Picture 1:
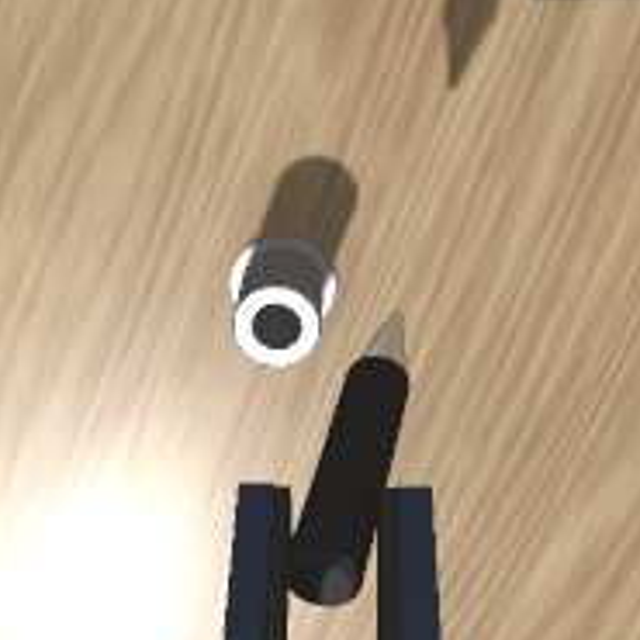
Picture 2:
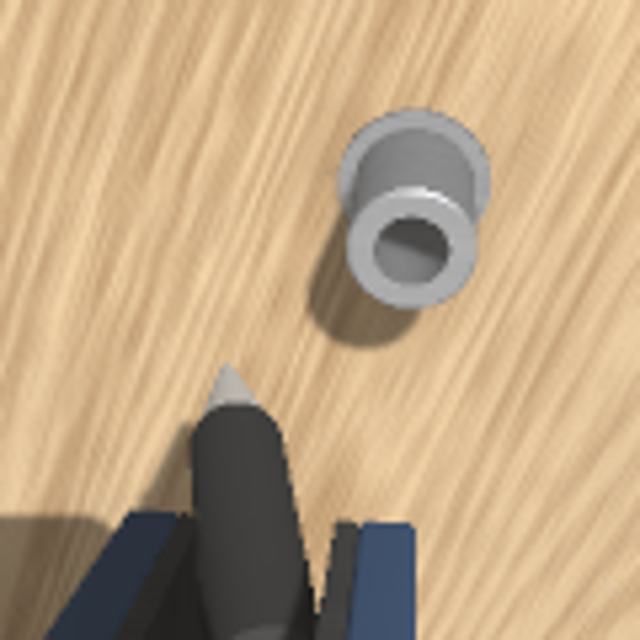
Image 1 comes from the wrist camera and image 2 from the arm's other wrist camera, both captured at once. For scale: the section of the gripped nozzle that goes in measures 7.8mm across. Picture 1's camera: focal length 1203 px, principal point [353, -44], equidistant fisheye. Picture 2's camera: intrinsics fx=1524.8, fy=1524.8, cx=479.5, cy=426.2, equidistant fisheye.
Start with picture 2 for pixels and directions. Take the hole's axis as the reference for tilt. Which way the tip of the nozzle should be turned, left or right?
It should be turned to the right.
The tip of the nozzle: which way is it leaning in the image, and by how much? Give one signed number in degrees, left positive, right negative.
9°
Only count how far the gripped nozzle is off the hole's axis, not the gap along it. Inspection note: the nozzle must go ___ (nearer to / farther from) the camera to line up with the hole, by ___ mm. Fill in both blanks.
Nearer to, 10.4 mm
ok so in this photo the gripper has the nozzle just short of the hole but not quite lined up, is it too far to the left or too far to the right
too far to the left
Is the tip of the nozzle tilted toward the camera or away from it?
away
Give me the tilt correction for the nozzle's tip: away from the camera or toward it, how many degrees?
Toward the camera, 9°
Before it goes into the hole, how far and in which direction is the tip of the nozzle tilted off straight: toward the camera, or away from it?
9° away from the camera
